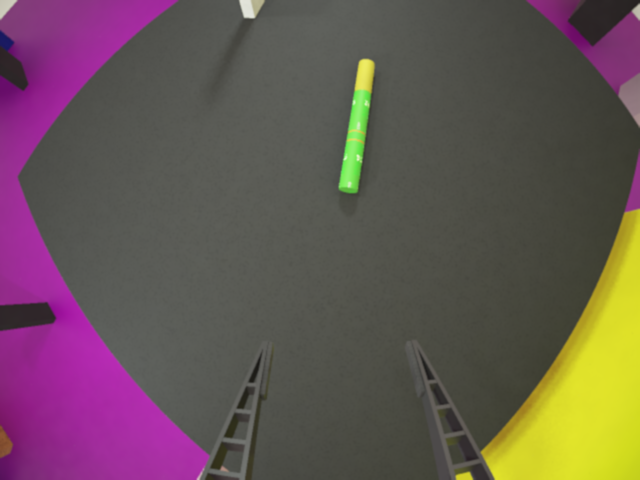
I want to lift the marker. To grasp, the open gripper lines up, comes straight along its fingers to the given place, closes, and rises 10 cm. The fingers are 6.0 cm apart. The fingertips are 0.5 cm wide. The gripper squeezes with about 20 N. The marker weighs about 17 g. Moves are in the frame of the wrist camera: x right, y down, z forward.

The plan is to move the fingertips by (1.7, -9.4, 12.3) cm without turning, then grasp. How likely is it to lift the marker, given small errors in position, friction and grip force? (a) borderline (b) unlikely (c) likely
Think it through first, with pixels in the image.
Open fingertips: (315, 184) and (384, 186)
Their height above the table: 0.9 cm
Way in: clear.
The fingers overlap it by 0.8 cm from their tips.
Width at the pads: 1.5 cm
Once gripped, the pads press on it about 10° from head-on.
Weight: about 17 g
Center of mass: (358, 119)
The pads can hold that.
Answer: c

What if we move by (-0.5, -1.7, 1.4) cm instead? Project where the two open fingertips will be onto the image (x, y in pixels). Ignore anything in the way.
(266, 301) and (388, 302)

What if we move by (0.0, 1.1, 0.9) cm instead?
(277, 359) and (399, 357)
